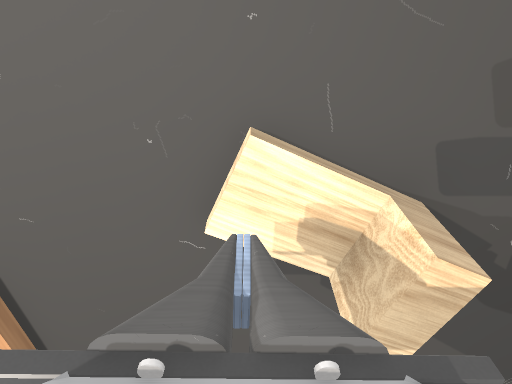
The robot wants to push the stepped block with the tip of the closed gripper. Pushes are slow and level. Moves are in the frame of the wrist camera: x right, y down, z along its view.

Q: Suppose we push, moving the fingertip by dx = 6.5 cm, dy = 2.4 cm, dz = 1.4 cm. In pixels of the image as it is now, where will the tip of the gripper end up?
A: (413, 304)

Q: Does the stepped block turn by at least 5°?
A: No
